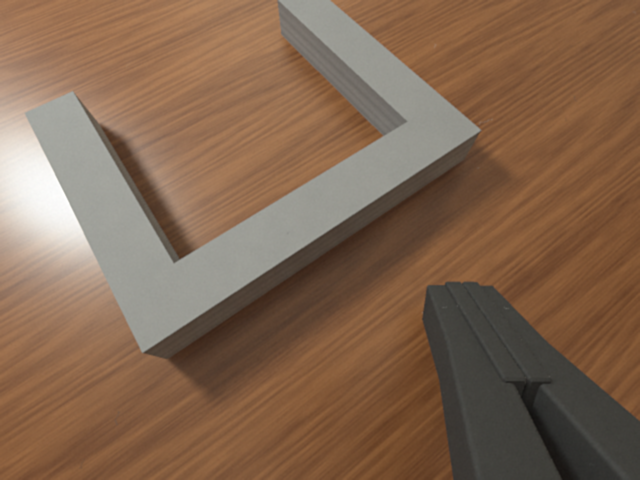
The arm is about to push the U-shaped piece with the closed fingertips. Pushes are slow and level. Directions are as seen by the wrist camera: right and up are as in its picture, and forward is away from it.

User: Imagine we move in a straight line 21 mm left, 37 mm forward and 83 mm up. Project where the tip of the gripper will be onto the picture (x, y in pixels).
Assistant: (372, 87)

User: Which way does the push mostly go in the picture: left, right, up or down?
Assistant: up

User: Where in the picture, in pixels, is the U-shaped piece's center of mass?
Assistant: (271, 159)

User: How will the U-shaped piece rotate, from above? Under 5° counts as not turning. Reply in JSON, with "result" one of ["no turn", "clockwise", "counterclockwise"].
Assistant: {"result": "counterclockwise"}
